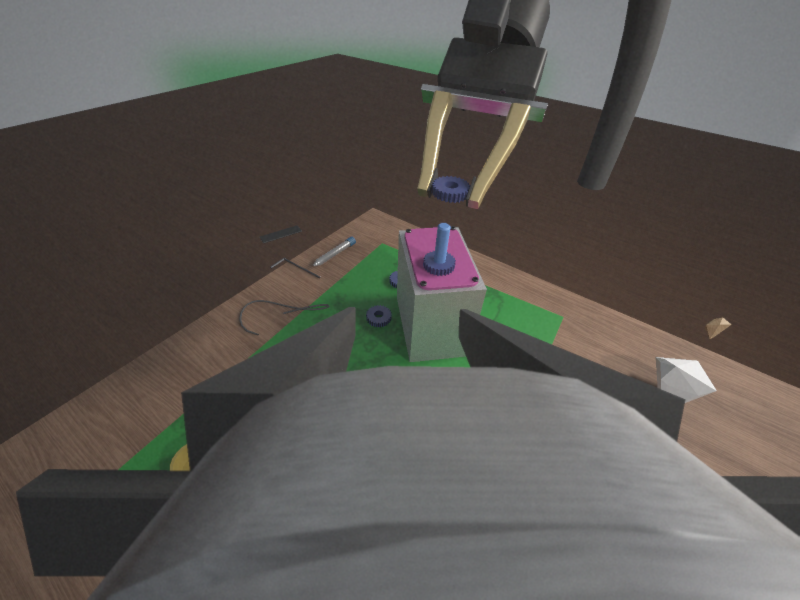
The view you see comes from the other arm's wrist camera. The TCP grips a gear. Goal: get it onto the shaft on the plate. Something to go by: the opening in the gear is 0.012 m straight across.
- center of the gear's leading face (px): (450, 193)
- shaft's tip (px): (444, 225)
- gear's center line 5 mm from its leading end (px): (450, 187)
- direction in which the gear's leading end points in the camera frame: [-0.04, 0.71, 0.70]
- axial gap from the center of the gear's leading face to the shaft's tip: 32 mm
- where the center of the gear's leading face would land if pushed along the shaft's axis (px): (445, 225)
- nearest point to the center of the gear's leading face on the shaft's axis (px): (448, 193)
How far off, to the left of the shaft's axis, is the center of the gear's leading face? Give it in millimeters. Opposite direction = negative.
-1
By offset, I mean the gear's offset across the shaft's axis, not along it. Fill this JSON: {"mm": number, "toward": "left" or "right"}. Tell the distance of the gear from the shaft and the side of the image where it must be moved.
{"mm": 1, "toward": "left"}
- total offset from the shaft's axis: 1 mm
